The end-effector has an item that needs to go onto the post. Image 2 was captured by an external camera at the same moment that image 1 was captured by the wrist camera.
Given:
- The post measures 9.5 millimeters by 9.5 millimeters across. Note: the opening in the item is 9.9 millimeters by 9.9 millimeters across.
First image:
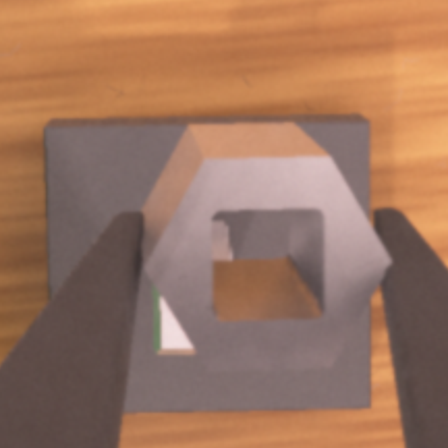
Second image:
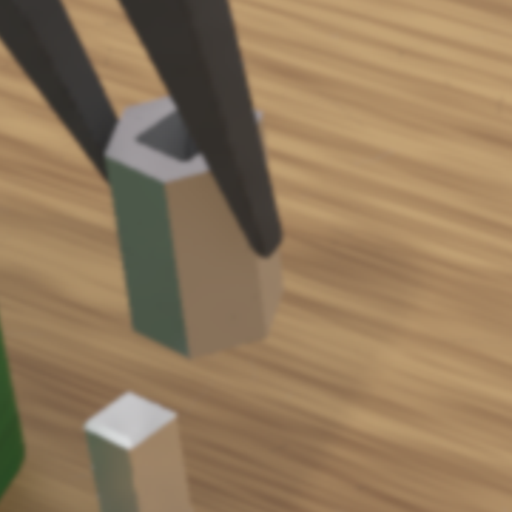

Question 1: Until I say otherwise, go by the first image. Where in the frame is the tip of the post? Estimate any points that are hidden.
(195, 314)

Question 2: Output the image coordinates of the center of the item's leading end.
(241, 213)

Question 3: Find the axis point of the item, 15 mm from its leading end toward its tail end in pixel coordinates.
(254, 237)

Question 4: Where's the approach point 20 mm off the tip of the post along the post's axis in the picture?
(196, 353)

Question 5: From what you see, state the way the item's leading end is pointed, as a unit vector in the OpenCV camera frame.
[-0.05, -0.16, 0.99]

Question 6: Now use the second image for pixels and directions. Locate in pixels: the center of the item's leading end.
(208, 312)

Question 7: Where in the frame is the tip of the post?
(128, 415)

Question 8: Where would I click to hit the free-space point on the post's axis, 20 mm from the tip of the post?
(107, 296)

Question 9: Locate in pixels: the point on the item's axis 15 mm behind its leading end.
(196, 223)

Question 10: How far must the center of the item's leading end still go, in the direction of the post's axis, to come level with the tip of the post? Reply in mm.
11.5 mm

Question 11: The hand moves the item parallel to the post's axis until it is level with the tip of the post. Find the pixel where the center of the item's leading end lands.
(219, 380)

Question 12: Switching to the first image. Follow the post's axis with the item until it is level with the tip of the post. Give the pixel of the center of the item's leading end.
(238, 199)

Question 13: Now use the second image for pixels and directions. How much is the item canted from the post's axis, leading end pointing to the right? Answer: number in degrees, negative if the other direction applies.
-1

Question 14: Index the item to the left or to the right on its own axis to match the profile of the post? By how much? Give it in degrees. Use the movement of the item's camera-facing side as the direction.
0 degrees

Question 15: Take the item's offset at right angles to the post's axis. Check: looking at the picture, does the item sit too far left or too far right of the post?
Too far right

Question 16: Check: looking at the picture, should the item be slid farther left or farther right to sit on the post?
Farther left

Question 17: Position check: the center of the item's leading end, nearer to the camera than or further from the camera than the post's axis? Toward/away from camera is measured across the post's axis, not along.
Further

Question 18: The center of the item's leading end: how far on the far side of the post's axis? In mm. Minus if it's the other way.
4.7

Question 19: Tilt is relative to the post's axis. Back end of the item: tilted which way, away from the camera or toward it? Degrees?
Toward the camera, 3°

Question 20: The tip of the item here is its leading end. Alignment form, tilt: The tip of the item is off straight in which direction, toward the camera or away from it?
The tip is off straight by 3° away from the camera.

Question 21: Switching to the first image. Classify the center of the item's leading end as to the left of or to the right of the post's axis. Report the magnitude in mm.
4.8 mm right
